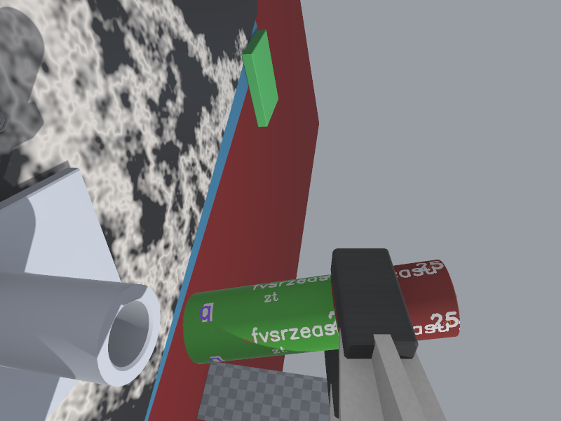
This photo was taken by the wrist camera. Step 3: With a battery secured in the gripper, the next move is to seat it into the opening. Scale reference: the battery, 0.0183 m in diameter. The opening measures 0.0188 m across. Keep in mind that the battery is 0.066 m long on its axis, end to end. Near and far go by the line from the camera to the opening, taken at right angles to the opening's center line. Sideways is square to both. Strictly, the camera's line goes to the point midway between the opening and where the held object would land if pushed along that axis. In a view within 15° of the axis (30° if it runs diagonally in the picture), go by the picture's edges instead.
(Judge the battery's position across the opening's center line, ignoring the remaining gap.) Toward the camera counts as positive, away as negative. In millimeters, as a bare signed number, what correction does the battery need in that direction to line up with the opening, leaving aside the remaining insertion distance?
-5.7
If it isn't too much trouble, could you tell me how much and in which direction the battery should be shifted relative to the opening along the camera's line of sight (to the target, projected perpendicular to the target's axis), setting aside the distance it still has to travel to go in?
5.7 mm away from the camera
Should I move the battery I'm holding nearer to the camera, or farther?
I should move it farther.
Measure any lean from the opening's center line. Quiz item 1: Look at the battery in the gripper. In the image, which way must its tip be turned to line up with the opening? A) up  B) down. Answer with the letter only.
A
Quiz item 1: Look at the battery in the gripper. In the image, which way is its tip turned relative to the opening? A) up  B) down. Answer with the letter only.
B
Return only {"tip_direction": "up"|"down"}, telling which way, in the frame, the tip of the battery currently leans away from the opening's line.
{"tip_direction": "down"}
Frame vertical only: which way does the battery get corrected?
Toward the bottom
